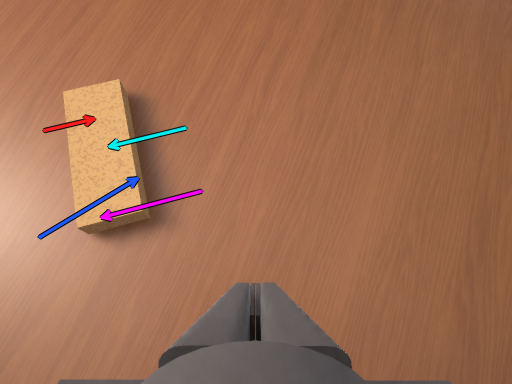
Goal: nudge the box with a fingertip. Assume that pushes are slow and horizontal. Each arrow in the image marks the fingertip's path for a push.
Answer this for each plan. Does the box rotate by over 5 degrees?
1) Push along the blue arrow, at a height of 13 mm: Yes
